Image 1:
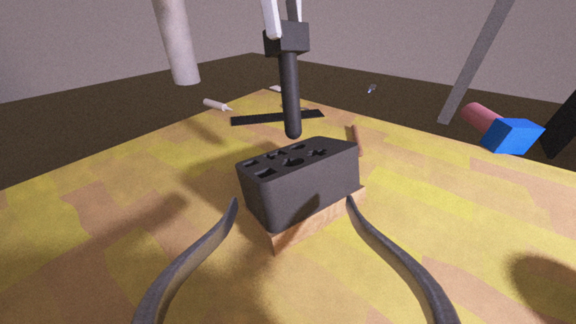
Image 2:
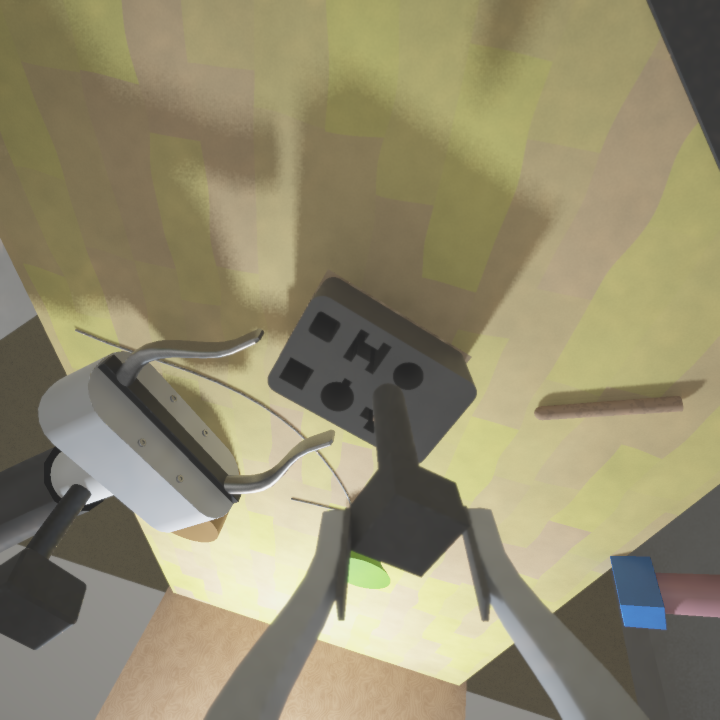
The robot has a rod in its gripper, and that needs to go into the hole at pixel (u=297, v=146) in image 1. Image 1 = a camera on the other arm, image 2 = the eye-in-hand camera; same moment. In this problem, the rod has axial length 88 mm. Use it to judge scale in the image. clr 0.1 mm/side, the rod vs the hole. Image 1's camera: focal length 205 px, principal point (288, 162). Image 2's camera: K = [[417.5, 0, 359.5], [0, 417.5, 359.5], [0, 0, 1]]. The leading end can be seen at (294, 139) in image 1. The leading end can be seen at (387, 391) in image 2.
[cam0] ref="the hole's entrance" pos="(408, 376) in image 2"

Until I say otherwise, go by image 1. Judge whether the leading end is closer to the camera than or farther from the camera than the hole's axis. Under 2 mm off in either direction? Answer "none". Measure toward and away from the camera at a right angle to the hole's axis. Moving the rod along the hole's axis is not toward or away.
Closer

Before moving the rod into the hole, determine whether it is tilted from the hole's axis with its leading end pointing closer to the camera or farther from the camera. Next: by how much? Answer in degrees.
3.2° closer

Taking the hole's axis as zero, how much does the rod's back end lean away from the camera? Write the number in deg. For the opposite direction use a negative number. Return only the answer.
+3.2
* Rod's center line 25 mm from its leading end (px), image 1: (291, 110)
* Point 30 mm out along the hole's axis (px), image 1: (292, 115)
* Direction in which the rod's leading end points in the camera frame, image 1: [0.09, 0.95, 0.30]
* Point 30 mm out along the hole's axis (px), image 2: (410, 405)
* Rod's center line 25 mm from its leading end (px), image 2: (391, 420)
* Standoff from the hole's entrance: 11 mm
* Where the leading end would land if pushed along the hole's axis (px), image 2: (387, 381)
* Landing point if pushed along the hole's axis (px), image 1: (296, 150)

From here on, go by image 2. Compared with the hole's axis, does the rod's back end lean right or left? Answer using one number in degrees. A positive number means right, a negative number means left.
+4.8

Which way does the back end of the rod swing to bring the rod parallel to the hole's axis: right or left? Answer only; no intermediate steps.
Left
